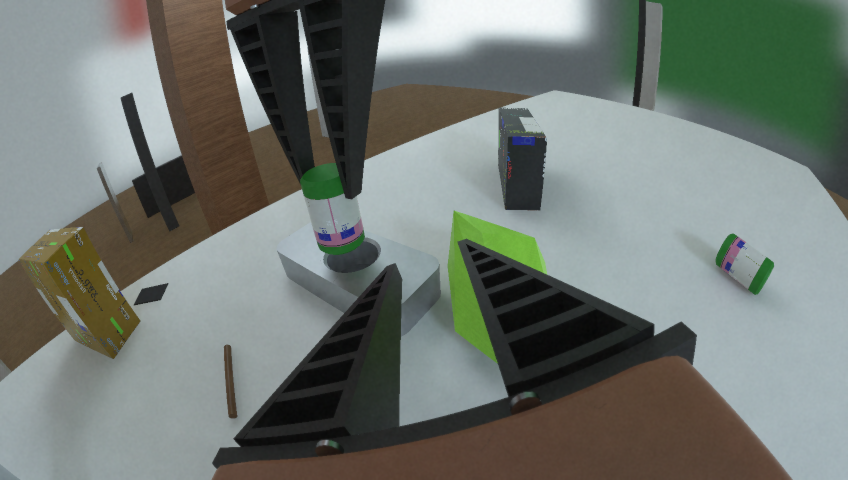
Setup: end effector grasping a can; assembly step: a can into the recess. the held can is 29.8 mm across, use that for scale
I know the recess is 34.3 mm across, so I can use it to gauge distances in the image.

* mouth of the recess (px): [351, 253]
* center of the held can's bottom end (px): [341, 242]
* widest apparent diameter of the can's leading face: 41 px
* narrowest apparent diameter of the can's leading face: 22 px
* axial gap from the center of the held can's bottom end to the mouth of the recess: 12.0 mm
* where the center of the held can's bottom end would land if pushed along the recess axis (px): [345, 257]
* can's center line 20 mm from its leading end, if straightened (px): [335, 214]
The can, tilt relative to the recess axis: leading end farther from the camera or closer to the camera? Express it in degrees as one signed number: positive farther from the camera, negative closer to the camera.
0
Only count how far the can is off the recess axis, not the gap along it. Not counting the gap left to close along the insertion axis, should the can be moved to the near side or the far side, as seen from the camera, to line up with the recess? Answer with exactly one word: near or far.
far
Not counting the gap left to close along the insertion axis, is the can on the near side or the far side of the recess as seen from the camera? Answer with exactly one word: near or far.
near
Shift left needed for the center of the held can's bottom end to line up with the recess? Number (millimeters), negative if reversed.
-4.4
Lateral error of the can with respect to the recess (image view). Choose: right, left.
Left
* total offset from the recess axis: 5.1 mm
